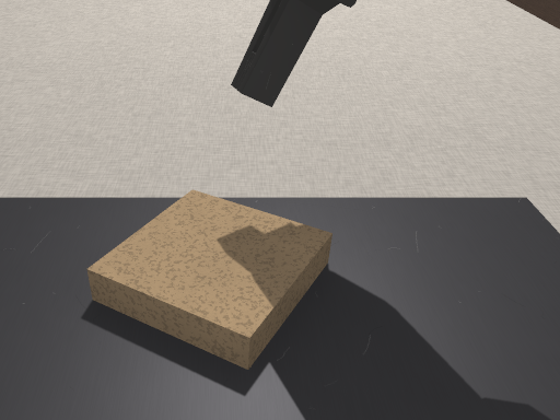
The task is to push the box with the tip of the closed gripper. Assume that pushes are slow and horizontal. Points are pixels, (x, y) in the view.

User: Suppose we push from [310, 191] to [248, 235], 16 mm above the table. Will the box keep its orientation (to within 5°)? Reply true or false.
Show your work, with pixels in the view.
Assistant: In the view, it goes mostly left.
The center of mass is at [215, 265]. Projected to the push's height, it's at [215, 256].
The push's line passes through the center of mass.
Pushing left, through the center of mass, slides it with almost no turn.
Answer: true
